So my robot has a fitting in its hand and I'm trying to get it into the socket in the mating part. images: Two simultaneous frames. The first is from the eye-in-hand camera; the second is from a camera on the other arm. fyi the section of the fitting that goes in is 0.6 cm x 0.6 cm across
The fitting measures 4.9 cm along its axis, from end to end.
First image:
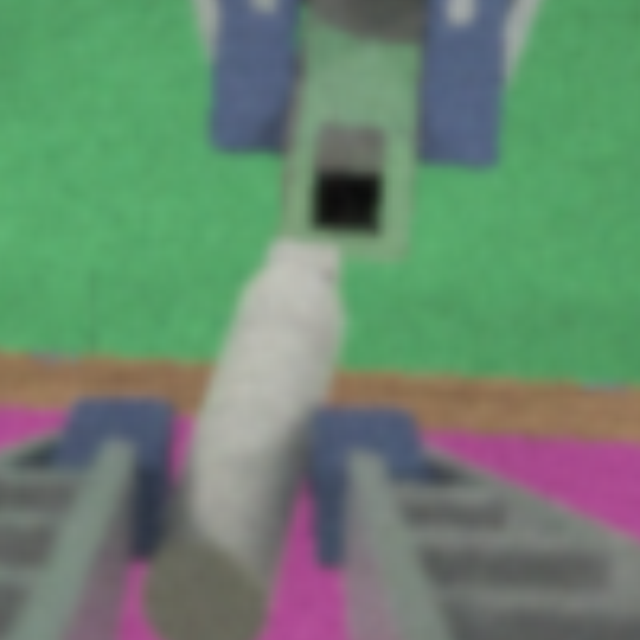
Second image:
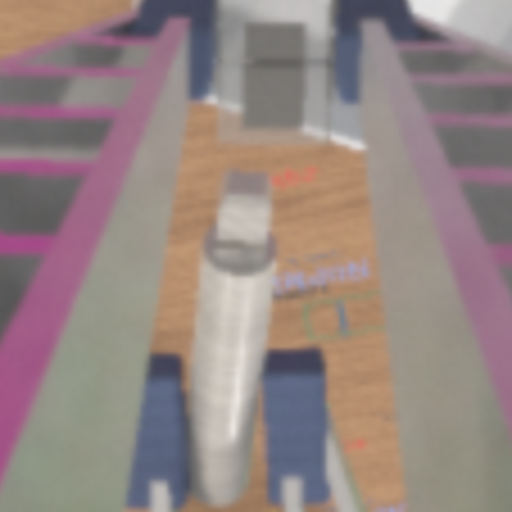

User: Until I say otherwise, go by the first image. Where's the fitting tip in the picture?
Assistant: (307, 265)

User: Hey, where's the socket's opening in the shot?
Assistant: (346, 202)

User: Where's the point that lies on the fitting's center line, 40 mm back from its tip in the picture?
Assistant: (227, 524)

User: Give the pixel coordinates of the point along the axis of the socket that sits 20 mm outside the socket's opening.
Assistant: (334, 315)

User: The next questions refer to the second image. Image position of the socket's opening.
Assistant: (273, 109)

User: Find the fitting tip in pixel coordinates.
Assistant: (247, 183)

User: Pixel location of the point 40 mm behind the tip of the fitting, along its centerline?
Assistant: (220, 424)

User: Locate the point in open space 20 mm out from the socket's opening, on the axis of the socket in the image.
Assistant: (270, 242)

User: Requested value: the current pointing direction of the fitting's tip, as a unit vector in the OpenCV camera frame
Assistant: [0.09, -0.88, -0.47]

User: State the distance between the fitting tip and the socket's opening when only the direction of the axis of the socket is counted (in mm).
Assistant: 11.3 mm

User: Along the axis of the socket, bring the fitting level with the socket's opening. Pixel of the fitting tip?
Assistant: (247, 106)

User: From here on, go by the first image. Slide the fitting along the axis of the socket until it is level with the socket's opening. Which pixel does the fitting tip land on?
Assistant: (316, 204)

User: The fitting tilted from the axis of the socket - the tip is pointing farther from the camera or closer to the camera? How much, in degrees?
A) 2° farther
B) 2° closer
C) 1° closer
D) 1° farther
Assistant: A

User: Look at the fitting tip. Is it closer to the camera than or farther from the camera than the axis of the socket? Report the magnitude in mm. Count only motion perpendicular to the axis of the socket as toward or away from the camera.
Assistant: farther, 0.7 mm

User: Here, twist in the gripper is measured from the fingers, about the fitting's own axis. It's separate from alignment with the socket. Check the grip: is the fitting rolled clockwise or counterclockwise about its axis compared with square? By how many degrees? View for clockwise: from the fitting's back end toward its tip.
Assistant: Unclear from this view: somewhere between 12° clockwise and 16° counterclockwise. I'd look again from closer, or from another side.

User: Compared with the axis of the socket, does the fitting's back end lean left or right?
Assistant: left

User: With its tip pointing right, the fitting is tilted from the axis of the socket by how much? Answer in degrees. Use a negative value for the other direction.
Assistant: 5

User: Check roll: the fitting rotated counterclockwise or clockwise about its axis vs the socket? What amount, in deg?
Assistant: Hard to tell from this view: probably between 10° clockwise and 18° counterclockwise. A closer look or another angle would help.
